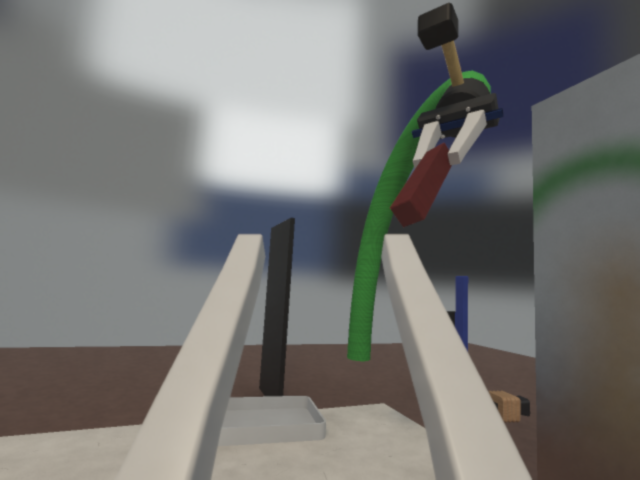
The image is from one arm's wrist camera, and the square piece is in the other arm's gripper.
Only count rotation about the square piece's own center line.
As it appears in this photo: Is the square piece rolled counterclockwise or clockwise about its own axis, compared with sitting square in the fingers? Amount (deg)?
counterclockwise, 17 degrees

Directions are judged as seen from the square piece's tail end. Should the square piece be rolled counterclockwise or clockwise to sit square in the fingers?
counterclockwise
